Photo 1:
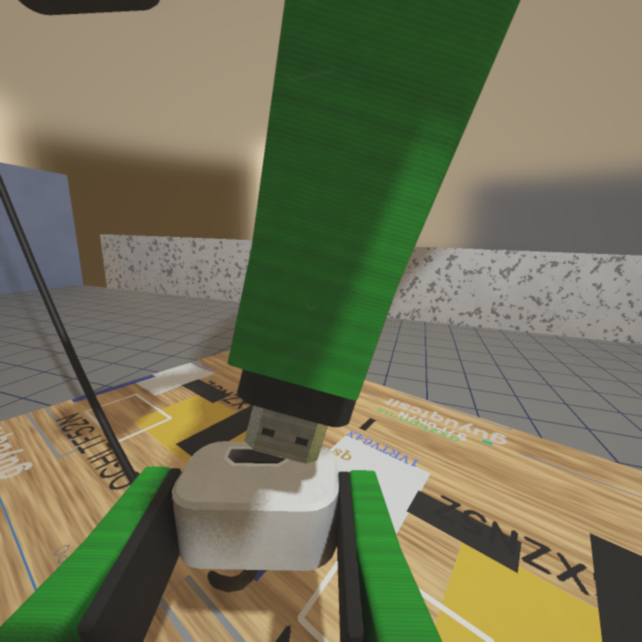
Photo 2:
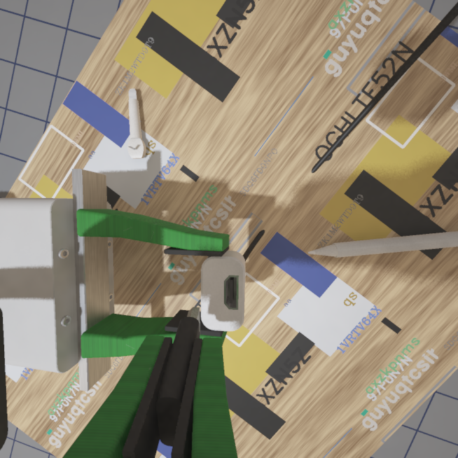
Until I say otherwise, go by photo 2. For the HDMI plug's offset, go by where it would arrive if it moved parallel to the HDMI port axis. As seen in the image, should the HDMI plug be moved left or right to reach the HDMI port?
Right
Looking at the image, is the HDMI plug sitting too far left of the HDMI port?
Yes
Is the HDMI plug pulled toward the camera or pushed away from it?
pushed
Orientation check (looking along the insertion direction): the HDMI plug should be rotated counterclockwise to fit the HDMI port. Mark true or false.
True
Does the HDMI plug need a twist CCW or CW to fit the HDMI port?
It needs a 1.8° twist CCW.
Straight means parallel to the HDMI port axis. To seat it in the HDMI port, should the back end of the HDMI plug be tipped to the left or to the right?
left
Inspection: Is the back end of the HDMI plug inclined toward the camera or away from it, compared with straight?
The back end is inclined 13.0° away from the camera.
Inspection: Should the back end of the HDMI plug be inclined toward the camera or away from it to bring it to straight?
The back end should be inclined 13.0° toward the camera.
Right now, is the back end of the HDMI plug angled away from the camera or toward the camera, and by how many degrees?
Away from the camera, 13.0 degrees
